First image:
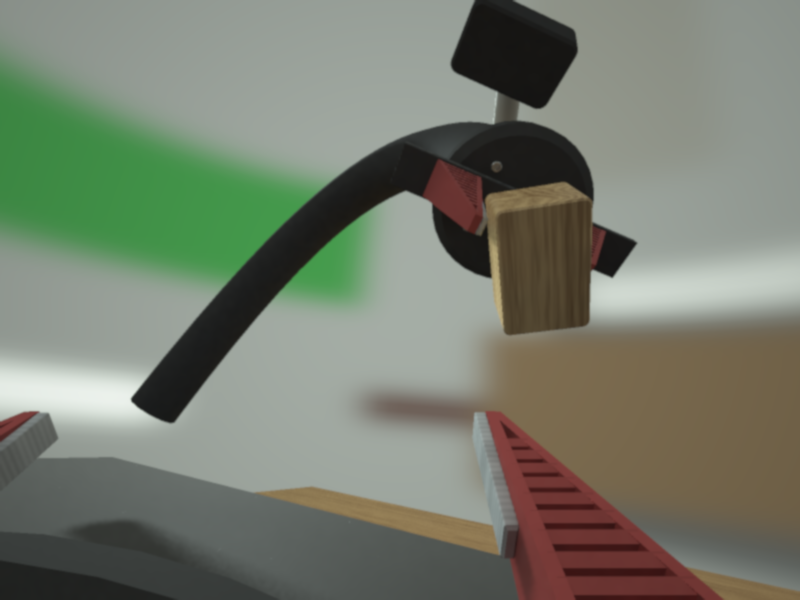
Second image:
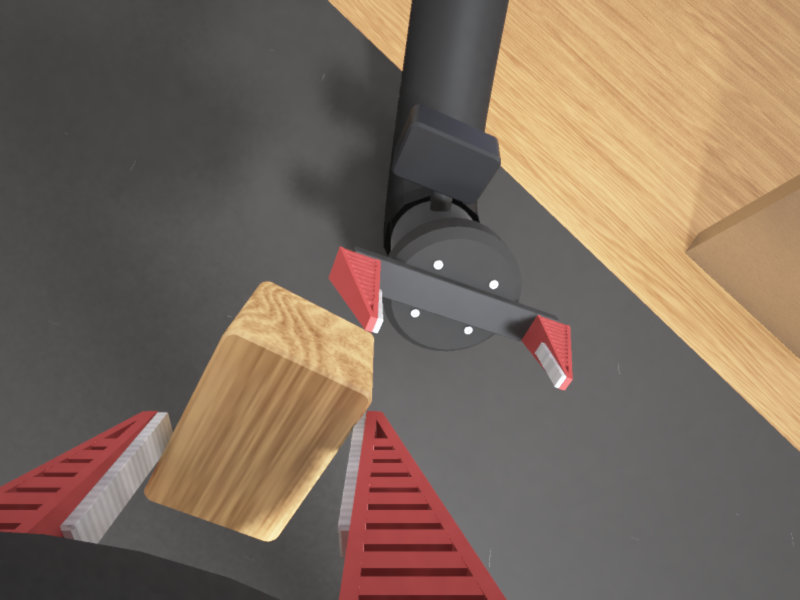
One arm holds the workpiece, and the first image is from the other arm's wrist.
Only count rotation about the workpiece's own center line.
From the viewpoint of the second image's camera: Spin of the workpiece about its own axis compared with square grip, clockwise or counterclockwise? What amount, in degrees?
31.5 degrees clockwise
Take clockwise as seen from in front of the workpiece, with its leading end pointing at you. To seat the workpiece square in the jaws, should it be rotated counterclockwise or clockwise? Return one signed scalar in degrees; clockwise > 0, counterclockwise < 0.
31.5
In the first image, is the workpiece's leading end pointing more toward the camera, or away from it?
toward
